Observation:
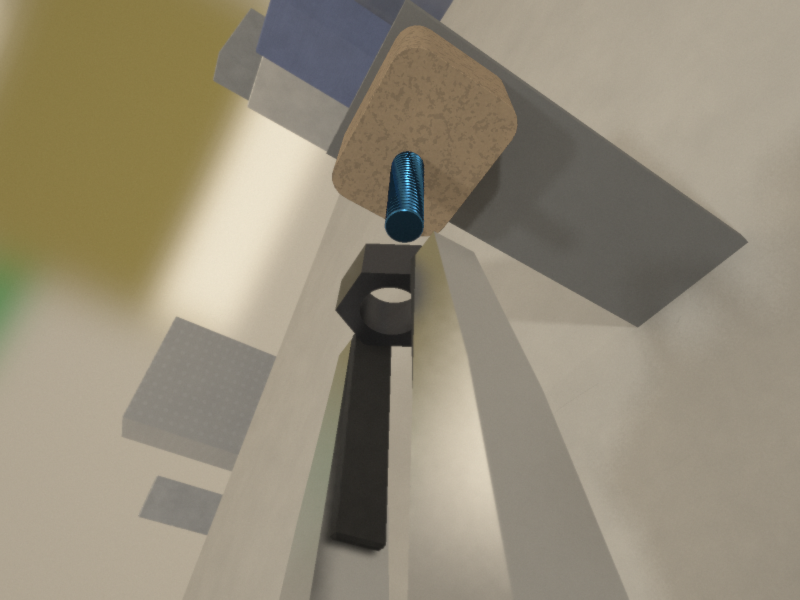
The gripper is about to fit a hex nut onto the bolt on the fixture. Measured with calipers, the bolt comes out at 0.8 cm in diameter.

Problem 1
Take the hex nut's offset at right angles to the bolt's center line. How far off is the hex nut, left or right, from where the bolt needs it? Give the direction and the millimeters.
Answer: 1 mm left
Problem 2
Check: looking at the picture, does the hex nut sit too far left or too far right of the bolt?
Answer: Too far left
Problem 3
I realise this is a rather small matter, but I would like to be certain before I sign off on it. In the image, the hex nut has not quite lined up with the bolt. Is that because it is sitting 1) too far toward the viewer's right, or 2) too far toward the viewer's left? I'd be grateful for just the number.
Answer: 2
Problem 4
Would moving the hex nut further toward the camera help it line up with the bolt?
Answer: No
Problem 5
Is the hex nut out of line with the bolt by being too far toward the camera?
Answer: Yes
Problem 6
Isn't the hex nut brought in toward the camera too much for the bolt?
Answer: Yes
